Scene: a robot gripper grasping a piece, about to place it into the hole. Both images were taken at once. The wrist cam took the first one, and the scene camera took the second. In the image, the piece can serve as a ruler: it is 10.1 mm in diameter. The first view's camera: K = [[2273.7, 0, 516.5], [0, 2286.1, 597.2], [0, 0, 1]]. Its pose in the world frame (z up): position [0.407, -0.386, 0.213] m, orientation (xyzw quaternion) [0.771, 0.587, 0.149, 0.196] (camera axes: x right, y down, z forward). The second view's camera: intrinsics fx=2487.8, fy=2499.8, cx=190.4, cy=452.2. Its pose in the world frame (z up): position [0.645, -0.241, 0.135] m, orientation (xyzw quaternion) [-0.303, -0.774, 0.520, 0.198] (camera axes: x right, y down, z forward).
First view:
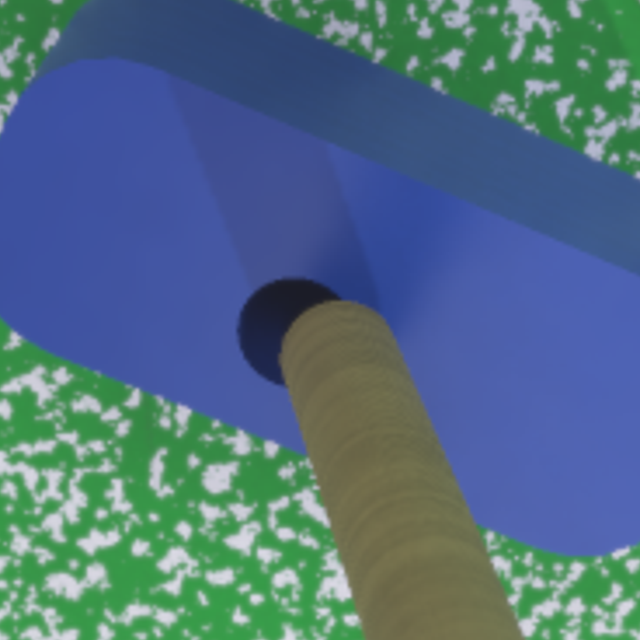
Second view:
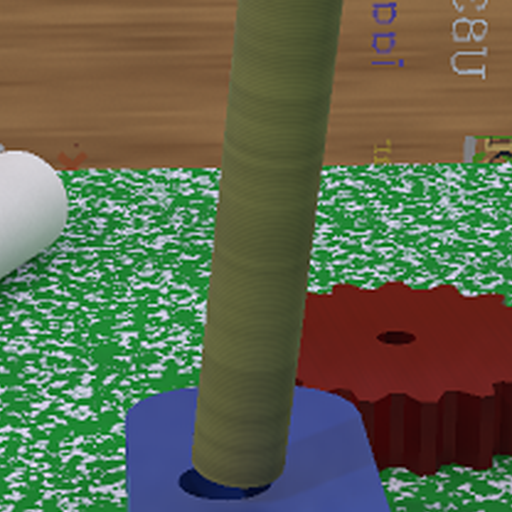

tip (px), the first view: (339, 356)
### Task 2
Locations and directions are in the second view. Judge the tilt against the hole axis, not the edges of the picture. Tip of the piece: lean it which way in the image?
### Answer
Right
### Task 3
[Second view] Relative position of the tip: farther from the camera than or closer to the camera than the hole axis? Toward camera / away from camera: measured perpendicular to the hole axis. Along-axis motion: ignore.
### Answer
closer
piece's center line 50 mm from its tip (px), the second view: (287, 27)
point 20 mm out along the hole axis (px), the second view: (224, 307)
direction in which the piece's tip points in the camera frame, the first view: [-0.21, -0.47, 0.86]
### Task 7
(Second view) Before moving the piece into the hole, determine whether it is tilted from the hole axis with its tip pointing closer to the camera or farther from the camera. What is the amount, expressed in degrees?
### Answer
farther, 11°
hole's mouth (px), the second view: (225, 481)
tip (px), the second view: (238, 461)
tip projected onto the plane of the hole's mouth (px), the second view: (238, 494)
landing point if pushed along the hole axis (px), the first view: (342, 339)
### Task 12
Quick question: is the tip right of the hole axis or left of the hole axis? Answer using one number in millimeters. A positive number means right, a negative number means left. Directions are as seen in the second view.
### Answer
+1
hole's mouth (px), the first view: (296, 334)
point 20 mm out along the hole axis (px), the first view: (274, 429)
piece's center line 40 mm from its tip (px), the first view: (418, 571)
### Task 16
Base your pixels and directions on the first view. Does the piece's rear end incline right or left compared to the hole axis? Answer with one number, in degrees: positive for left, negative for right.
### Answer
-12
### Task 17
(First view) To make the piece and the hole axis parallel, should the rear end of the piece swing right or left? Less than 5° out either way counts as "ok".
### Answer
left
